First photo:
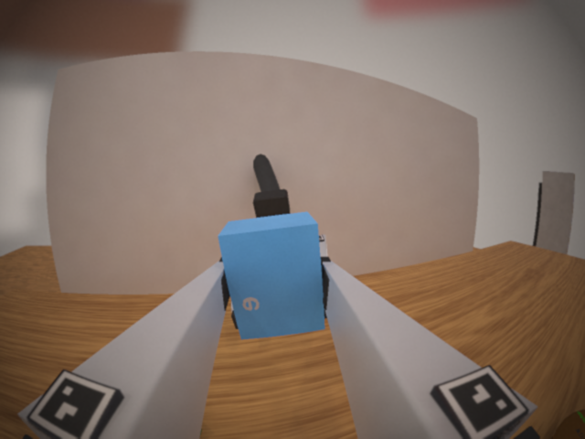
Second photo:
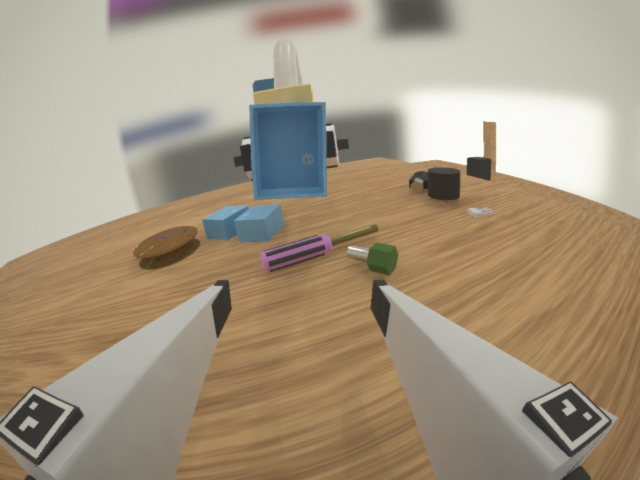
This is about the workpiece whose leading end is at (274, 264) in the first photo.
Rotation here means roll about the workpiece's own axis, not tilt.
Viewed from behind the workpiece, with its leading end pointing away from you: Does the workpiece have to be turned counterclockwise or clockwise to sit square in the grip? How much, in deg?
7° clockwise
